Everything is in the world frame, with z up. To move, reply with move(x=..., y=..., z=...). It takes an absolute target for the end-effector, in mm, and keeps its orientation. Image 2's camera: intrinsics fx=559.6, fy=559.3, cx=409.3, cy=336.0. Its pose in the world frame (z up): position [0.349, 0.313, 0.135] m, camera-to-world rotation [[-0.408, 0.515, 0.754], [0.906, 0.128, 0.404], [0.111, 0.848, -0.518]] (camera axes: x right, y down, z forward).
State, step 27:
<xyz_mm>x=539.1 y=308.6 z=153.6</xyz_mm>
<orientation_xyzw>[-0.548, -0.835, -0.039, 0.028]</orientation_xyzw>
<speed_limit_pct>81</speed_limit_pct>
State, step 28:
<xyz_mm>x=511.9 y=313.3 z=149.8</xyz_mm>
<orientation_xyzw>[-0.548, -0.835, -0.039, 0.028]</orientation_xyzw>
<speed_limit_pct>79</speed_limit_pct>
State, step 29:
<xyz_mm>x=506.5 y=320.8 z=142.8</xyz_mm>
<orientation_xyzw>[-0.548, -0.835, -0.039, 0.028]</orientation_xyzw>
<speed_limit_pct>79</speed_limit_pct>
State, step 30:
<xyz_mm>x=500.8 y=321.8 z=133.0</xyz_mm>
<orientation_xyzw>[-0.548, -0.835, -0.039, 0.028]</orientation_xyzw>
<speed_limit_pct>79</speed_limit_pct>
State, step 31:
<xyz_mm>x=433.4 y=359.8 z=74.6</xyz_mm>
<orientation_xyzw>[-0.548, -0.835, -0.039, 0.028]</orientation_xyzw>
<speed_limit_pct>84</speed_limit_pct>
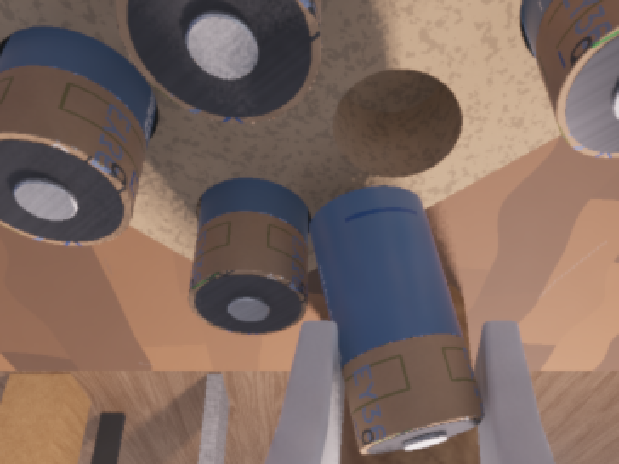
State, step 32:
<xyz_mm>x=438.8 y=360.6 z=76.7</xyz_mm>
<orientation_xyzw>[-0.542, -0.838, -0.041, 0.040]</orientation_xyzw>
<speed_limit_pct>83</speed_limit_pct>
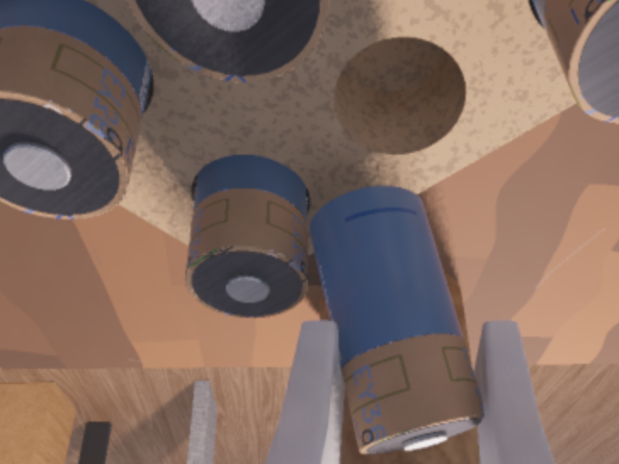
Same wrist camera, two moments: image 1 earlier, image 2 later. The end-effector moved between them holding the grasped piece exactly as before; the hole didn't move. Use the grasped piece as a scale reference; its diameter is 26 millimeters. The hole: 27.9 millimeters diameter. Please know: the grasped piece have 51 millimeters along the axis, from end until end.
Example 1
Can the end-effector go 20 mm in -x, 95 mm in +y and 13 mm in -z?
move(x=418.8, y=455.6, z=63.7)
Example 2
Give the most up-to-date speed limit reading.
83%
